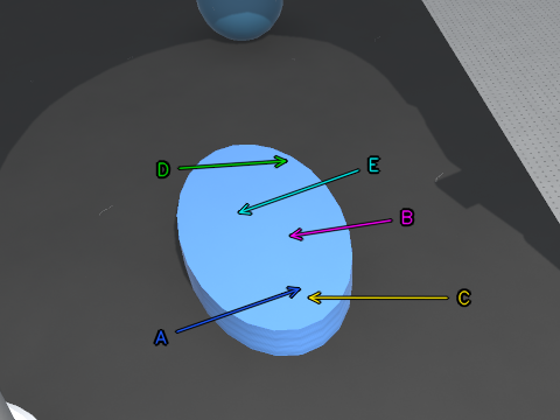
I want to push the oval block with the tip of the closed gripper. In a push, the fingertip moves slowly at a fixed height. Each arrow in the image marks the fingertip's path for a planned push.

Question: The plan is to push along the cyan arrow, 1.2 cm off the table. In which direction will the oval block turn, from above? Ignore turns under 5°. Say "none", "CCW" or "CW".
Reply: CCW
